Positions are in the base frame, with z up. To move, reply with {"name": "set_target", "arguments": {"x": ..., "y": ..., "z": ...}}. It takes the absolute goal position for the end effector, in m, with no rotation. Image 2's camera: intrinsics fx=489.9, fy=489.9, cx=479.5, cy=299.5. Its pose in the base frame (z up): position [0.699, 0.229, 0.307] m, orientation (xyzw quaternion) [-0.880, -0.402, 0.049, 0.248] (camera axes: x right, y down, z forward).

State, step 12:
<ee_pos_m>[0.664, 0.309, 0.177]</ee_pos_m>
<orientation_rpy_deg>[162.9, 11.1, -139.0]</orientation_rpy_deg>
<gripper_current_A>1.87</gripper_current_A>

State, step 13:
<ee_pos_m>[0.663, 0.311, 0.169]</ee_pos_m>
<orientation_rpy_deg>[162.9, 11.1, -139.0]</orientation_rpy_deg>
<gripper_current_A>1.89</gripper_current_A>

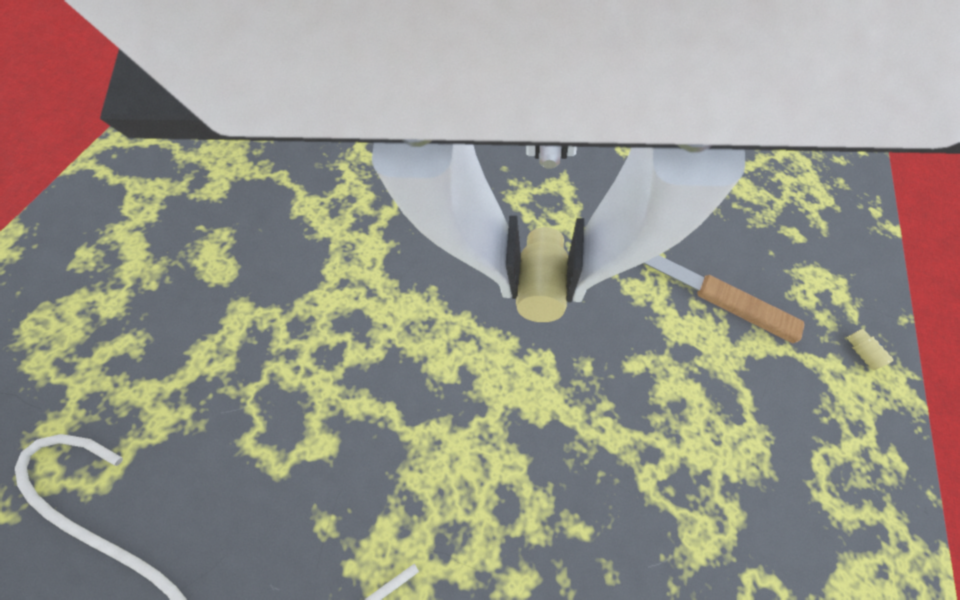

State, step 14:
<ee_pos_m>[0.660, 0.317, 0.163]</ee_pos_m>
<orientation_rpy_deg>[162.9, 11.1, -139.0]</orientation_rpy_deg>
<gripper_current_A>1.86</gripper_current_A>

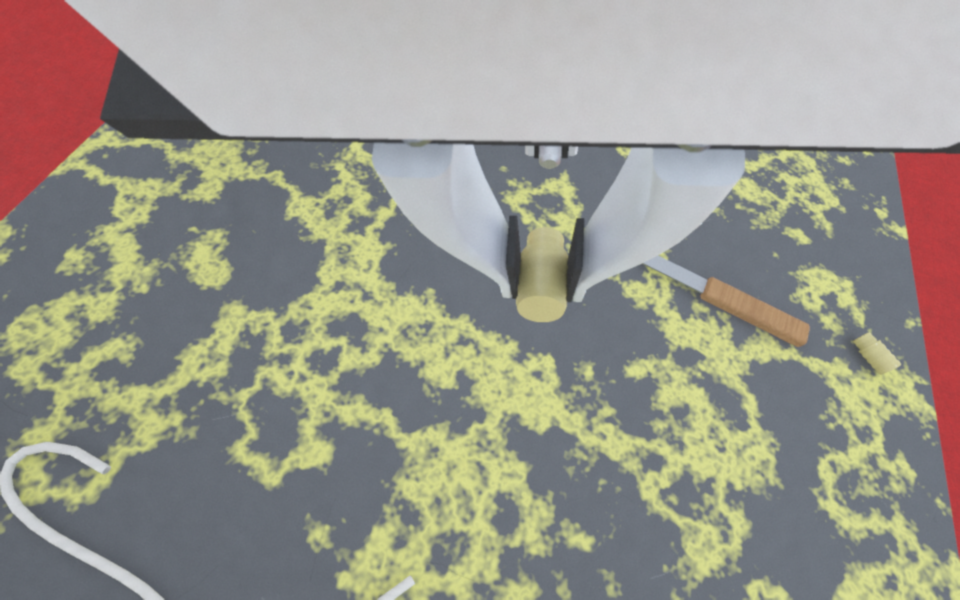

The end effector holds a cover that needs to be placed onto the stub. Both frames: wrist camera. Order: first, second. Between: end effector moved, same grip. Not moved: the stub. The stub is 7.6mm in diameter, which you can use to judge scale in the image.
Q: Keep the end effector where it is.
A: {"name": "set_target", "arguments": {"x": 0.660, "y": 0.317, "z": 0.163}}

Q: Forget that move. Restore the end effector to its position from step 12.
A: {"name": "set_target", "arguments": {"x": 0.664, "y": 0.309, "z": 0.177}}
